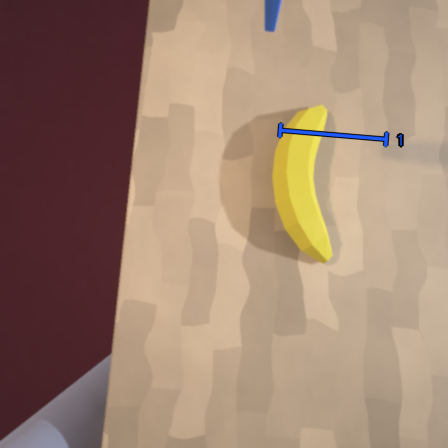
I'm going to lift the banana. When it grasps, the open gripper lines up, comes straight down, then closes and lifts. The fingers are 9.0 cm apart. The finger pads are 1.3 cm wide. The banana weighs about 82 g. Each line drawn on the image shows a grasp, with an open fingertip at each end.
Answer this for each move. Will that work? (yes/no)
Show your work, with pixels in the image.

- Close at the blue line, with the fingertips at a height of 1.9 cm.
Open fingertips: [280, 130] and [386, 139]
Way in: clear.
The fingers overlap it by 1.0 cm from their tips.
They meet a corner or a slope.
That's too steep for friction to hold.
Answer: no
